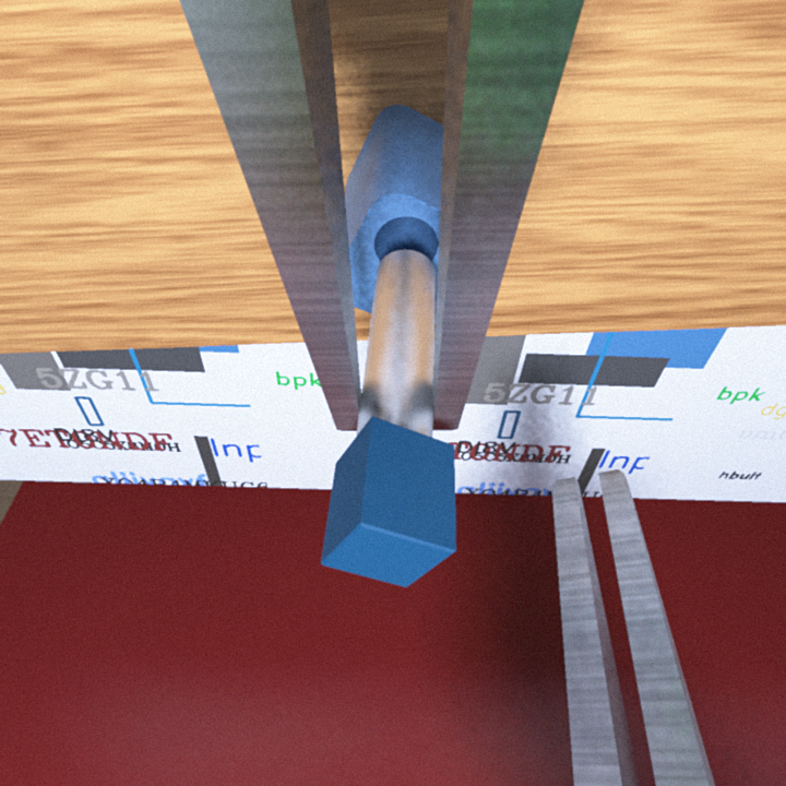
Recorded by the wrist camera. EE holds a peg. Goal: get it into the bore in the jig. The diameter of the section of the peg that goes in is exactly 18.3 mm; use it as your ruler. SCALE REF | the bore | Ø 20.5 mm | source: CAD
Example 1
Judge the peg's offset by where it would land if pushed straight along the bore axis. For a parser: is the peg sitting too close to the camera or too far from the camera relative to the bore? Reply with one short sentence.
It is too far from the camera.
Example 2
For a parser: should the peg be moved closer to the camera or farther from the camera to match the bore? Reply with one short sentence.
It should be moved closer to the camera.
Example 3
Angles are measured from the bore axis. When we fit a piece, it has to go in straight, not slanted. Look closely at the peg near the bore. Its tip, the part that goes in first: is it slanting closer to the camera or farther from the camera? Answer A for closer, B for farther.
A
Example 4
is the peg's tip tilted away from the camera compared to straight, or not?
no
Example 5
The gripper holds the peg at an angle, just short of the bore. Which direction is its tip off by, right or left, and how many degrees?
Right, 3.0 degrees
